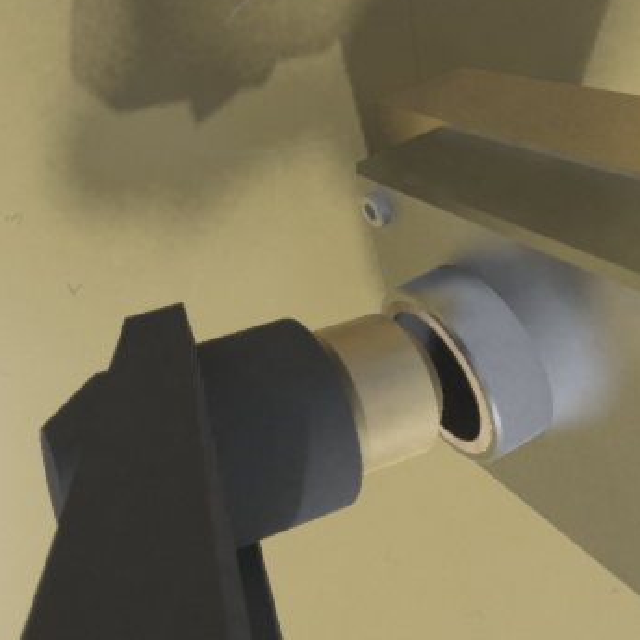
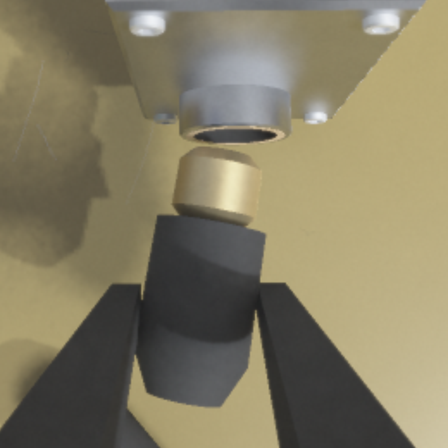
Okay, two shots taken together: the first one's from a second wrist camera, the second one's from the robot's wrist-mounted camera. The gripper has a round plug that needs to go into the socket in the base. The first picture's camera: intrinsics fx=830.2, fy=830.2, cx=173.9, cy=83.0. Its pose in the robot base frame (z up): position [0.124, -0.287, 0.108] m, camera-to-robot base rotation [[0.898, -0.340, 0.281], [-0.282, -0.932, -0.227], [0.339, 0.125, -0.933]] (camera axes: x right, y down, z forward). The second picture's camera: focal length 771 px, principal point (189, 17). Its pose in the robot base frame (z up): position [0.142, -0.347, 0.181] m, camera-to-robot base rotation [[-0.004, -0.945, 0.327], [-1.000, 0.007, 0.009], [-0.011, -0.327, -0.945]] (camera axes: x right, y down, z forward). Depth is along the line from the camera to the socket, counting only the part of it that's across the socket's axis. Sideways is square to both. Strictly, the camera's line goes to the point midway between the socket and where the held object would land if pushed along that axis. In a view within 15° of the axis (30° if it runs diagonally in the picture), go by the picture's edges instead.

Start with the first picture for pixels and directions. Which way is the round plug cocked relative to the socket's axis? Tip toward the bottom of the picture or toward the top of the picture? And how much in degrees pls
Down, 8°
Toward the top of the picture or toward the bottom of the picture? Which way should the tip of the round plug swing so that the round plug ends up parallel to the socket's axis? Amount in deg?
Up, 8°
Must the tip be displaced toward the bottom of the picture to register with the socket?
Yes
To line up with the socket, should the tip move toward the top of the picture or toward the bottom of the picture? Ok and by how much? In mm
Down, 1.1 mm
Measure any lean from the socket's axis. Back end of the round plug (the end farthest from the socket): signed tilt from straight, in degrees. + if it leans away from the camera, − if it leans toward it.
-6°
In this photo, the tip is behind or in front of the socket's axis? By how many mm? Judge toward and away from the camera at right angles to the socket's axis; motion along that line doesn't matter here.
In front, 2.8 mm
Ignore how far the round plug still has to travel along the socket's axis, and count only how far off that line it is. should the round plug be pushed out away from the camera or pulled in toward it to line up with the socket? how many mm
pushed out away from the camera, 2.8 mm
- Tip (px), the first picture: (412, 375)
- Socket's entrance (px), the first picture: (433, 375)
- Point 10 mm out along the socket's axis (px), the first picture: (367, 410)
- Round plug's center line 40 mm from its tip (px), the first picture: (98, 480)
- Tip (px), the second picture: (222, 153)
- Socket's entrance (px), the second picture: (235, 136)
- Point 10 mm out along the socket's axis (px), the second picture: (236, 186)
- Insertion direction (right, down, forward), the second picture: [0.00, -0.95, 0.33]
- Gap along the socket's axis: 3.7 mm
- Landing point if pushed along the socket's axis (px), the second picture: (222, 134)
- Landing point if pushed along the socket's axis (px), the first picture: (436, 362)
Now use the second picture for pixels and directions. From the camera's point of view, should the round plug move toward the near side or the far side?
Toward the far side.
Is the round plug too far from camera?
No
